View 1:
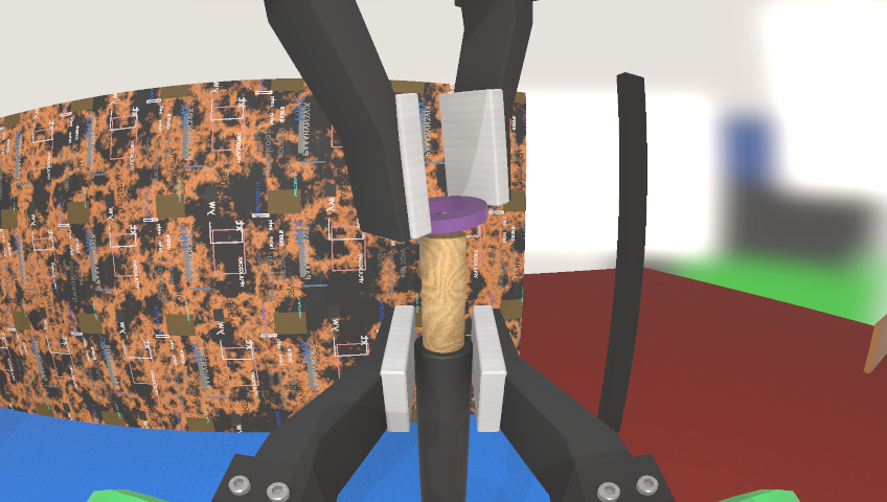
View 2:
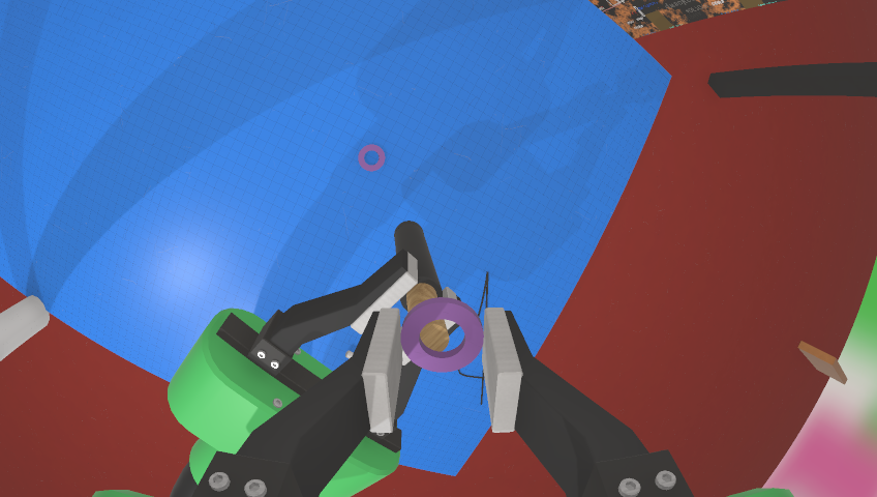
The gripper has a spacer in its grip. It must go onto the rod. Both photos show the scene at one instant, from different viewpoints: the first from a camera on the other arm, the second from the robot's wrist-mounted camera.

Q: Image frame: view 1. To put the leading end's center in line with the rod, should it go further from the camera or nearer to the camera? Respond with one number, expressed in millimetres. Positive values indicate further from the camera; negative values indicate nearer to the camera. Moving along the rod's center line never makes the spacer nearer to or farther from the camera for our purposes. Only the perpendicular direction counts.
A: -5.9

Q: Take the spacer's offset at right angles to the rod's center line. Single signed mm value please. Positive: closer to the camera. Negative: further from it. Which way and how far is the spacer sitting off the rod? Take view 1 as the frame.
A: -5.9

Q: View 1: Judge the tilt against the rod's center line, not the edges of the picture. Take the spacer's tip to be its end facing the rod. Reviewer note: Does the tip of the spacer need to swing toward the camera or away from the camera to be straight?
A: The tip needs to swing 6° toward the camera.

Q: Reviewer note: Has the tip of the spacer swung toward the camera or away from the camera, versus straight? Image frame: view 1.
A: The tip has swung 6° away from the camera.

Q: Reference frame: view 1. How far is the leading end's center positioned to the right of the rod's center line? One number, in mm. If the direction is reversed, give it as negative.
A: -0.6

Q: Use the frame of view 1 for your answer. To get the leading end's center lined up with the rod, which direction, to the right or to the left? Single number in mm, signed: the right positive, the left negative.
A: 0.6

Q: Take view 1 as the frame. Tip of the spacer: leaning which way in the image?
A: Right

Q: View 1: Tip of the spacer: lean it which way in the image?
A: Left
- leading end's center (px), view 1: (441, 219)
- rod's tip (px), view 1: (443, 233)
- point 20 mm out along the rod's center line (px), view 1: (443, 166)
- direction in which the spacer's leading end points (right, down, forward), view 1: [0.09, 0.93, 0.36]
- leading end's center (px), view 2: (442, 333)
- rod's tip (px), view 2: (430, 340)
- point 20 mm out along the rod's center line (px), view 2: (437, 372)
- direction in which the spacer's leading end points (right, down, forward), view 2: [0.01, -0.33, 0.94]
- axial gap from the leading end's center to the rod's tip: 3.2 mm
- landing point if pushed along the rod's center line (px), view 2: (440, 328)
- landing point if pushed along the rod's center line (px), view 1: (441, 229)

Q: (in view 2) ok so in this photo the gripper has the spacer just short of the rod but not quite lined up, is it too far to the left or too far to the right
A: too far to the right
